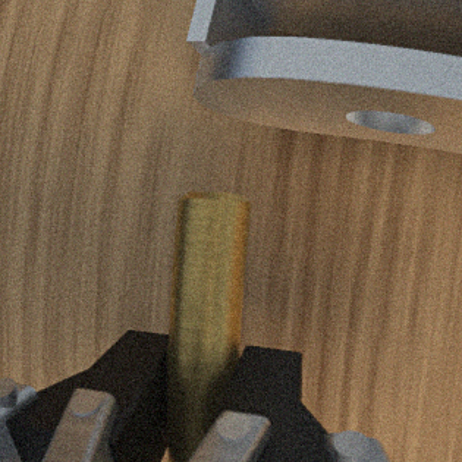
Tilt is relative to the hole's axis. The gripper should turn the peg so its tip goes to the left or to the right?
So the tip goes to the right.
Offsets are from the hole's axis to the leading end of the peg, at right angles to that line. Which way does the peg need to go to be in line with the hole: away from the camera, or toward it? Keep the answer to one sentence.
It needs to go away from the camera.
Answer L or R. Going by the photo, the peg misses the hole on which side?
L
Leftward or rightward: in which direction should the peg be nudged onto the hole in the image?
Rightward
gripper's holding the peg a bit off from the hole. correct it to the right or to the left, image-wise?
to the right
